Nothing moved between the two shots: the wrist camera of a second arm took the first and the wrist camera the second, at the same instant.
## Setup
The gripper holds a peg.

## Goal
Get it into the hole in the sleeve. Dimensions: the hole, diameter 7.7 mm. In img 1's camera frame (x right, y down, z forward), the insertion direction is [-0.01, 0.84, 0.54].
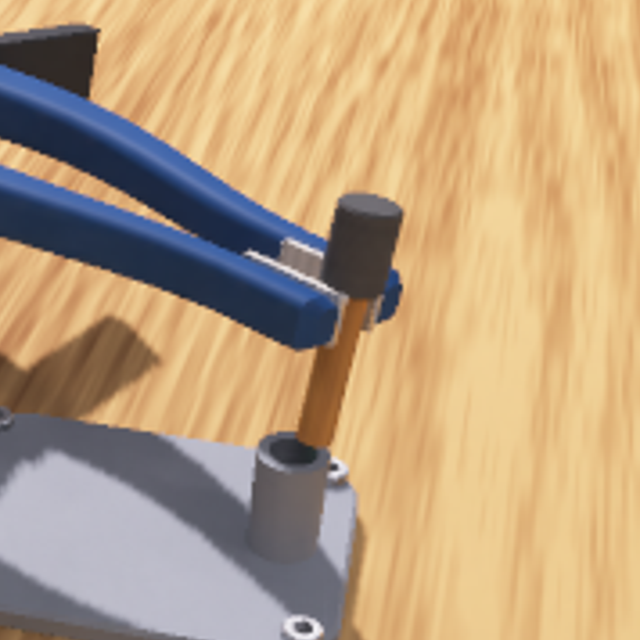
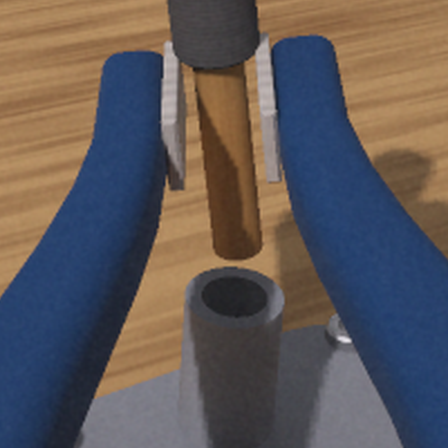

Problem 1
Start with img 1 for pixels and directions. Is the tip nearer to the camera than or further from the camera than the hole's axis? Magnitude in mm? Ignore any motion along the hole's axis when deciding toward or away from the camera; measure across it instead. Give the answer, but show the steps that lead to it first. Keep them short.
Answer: Img 1: tip at (314, 438), hole at (293, 451)
Img 2: tip at (238, 246), hole at (234, 296)
Let g be the gap along the axis, d the offset away from img 1's camera, and s the offset to the right in img 1
s ≈ 2.8 mm
In img 1 it looks 2.5 mm out along the axis: 0.83 g + 0.56 d = 2.5
In img 2 it looks 5.6 mm out along the axis: 0.81 g - 0.36 d + 0.47 s = 5.6
Solving: g = 4.4 mm, d = -2.0 mm
Answer: Nearer, 2.0 mm
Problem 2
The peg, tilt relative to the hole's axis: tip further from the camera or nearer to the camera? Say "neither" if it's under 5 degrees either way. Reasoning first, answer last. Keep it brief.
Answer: If it were straight, the peg would be seen about 56° from end-on
It's seen about 64° from end-on
Its upper end leans 64 - 56 = 8° further from the camera, so its tip points nearer to the camera
Answer: Nearer
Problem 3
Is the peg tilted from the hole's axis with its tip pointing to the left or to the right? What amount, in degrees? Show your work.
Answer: Tip at (314, 438)
30 mm back along its center line: (358, 258)
If it were straight, that would be at (337, 265)
The difference has a component of 19.5 px to the right
At about 7.07 px/mm, that's 19.5 / 7.07 = 2.8 mm
Its upper end leans asin(2.8 / 30) = 5° that way, so its tip points to the left
Answer: Left, 5 degrees
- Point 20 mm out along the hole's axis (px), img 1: (307, 342)
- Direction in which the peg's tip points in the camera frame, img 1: [-0.13, 0.89, 0.45]
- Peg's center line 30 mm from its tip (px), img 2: (213, 12)
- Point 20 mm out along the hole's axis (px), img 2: (245, 145)
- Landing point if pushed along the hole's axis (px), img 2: (235, 278)
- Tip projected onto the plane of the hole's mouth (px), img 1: (310, 461)
